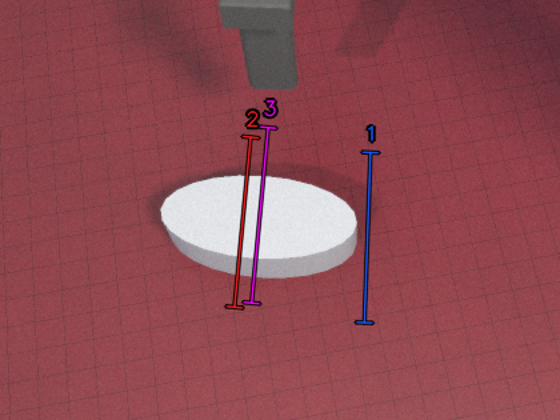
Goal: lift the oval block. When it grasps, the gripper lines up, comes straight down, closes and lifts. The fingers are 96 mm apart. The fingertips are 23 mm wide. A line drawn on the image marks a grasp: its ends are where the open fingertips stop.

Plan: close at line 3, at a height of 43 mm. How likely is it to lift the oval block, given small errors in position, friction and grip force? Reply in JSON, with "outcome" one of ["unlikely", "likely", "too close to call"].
{"outcome": "unlikely"}
